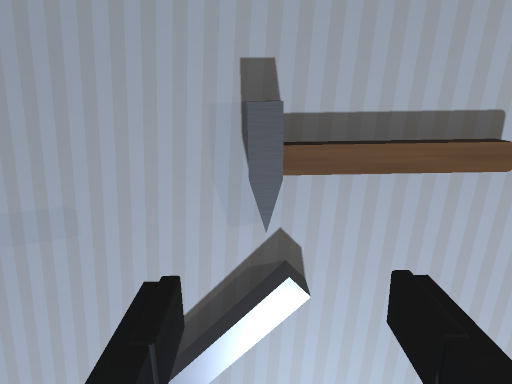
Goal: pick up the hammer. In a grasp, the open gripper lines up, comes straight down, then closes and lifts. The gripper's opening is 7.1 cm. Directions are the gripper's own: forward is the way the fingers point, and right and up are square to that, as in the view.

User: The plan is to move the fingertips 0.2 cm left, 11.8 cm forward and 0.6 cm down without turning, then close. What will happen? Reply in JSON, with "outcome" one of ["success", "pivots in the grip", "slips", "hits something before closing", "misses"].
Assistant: {"outcome": "misses"}

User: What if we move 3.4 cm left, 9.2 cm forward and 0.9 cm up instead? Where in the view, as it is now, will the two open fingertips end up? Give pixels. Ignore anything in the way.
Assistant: [154, 200] and [273, 197]

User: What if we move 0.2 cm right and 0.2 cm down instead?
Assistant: [189, 306] and [393, 301]

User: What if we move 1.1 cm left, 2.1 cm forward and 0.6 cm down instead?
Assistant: [166, 284] and [340, 280]

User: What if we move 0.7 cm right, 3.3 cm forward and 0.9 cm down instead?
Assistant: [214, 276] and [374, 272]

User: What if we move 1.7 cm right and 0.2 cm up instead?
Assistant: [231, 296] and [437, 291]

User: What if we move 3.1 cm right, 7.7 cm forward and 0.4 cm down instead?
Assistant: [264, 227] and [390, 224]

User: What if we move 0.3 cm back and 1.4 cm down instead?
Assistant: [184, 342] and [388, 337]
